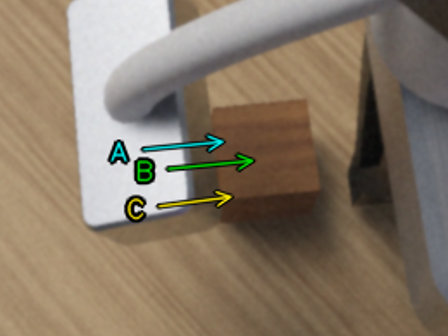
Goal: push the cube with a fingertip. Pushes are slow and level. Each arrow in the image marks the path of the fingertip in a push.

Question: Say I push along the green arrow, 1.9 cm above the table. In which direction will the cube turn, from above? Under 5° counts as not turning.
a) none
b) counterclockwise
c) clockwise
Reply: a
